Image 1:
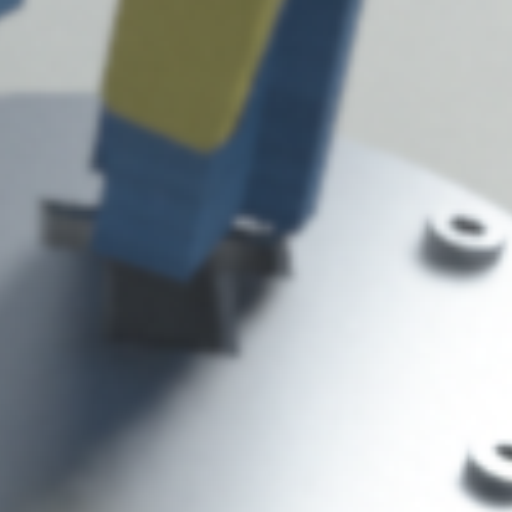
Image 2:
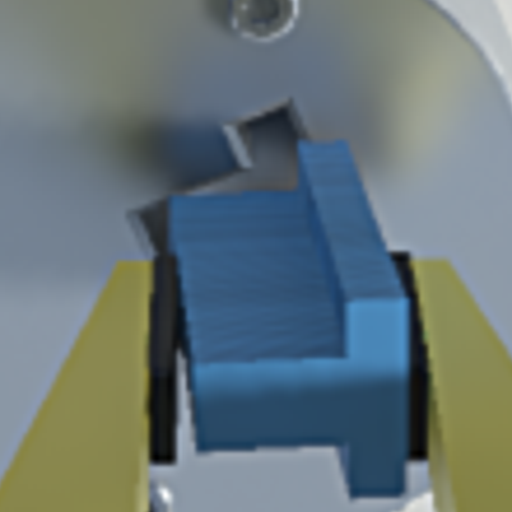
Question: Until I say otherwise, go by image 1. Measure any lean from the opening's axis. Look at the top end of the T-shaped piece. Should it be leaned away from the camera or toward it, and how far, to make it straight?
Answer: Toward the camera, 3.5 degrees
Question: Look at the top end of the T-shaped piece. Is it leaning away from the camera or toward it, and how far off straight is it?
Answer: Away from the camera, 3.5 degrees
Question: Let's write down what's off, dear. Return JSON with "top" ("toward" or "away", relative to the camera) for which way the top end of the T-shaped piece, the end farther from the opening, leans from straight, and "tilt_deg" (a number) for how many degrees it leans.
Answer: {"top": "away", "tilt_deg": 3.5}
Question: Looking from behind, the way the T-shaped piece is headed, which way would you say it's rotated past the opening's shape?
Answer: Clockwise.
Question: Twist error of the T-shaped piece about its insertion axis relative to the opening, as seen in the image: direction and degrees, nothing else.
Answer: clockwise 22.0°
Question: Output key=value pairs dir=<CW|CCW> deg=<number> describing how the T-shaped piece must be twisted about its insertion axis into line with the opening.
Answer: dir=CCW deg=22.0
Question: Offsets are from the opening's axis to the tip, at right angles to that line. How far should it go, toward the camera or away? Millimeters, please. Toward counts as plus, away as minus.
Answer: +2.1 mm
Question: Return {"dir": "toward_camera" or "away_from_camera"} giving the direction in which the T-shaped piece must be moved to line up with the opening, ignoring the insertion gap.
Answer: {"dir": "toward_camera"}
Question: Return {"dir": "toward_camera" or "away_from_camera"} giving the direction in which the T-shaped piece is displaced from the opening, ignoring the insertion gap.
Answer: {"dir": "away_from_camera"}
